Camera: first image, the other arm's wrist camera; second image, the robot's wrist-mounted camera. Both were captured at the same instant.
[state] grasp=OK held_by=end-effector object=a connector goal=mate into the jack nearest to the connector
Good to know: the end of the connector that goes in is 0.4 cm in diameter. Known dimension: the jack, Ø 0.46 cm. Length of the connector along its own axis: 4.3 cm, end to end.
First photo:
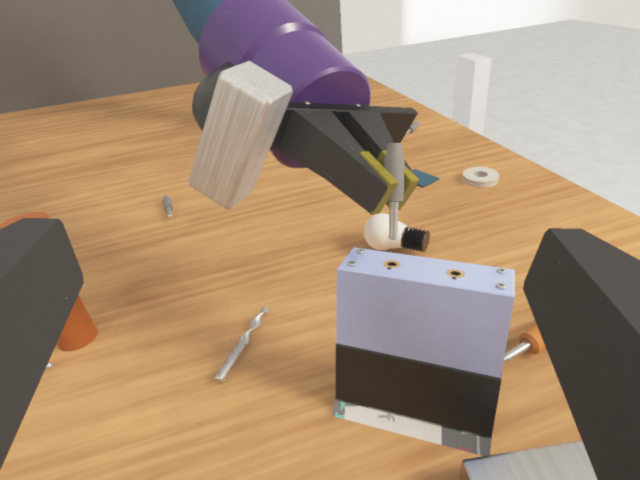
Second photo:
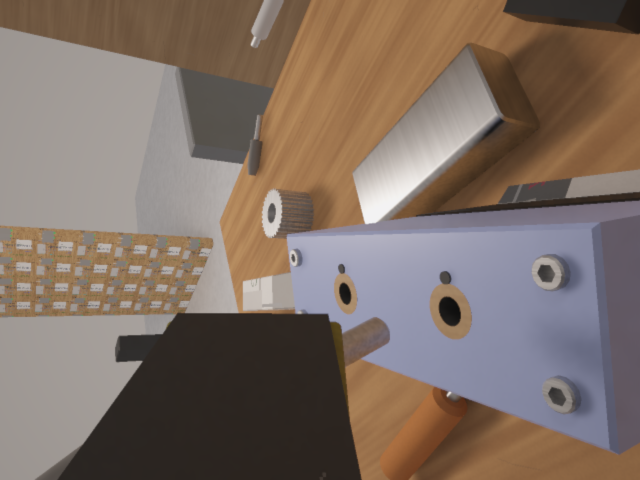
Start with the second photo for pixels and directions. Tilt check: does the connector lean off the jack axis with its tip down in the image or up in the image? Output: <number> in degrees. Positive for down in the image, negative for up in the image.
-10.6

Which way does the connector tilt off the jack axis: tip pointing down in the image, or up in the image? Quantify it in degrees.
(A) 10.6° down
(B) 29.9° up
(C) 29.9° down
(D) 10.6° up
D
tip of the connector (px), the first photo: (393,239)
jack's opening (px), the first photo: (391,264)
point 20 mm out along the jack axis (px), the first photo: (394,223)
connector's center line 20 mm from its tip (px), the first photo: (393,195)
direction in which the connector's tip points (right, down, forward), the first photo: [0.02, 0.98, 0.21]
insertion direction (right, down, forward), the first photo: [0.01, 0.92, 0.39]
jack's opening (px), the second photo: (449,311)
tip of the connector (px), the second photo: (382,329)
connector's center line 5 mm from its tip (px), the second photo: (355,343)
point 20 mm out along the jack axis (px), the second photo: (335,341)
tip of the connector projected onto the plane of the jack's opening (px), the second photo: (449,311)
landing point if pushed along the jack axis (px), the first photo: (391,264)
